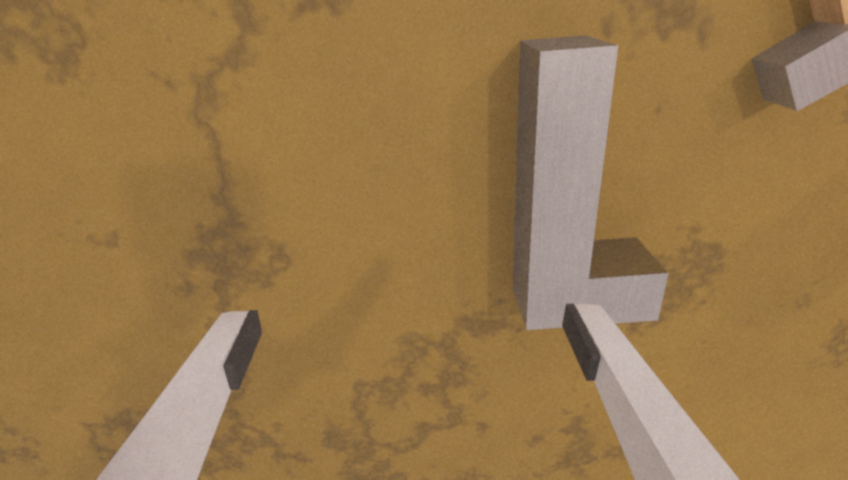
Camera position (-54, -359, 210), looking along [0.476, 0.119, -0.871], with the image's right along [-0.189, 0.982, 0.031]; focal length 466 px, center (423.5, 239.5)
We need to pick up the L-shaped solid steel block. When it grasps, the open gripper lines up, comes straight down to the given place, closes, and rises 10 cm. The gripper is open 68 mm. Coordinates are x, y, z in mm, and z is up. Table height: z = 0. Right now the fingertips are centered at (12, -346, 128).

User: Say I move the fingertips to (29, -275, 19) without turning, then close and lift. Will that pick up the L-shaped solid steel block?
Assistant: Yes

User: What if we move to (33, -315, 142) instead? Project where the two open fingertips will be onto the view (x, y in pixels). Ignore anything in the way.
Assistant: (383, 451) and (680, 442)

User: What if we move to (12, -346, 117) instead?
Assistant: (273, 291) and (550, 286)

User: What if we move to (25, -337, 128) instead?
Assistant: (300, 369) and (581, 362)

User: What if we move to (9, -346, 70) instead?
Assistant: (309, 200) and (515, 197)

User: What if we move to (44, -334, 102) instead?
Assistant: (321, 353) and (541, 348)

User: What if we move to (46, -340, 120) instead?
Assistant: (287, 402) and (535, 396)
